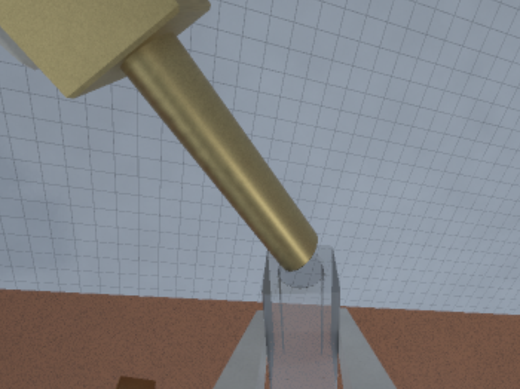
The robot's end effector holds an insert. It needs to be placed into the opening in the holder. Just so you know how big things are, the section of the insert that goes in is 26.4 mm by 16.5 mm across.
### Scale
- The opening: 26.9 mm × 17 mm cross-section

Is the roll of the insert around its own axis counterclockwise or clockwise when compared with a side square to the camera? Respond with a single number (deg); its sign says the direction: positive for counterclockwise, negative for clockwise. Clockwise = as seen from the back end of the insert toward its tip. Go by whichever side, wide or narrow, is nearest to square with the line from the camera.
-19
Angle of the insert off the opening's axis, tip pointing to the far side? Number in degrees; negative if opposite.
3
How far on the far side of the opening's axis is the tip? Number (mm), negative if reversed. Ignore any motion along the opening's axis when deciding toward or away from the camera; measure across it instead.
2.6
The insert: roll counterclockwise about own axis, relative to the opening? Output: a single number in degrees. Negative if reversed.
-3
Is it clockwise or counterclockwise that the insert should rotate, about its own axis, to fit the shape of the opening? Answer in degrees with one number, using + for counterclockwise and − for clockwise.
3
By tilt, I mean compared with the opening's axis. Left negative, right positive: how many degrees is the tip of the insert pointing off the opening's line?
32°
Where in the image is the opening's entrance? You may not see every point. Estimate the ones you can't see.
(300, 267)
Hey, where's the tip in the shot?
(299, 250)
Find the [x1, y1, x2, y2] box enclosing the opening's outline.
[277, 251, 323, 285]
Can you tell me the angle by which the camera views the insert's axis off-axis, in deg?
66 degrees
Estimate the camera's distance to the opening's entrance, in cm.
15.0 cm
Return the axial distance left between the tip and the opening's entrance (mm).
5.6 mm
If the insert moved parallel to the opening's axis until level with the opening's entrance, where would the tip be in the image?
(300, 263)
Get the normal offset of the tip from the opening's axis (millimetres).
2.6 mm
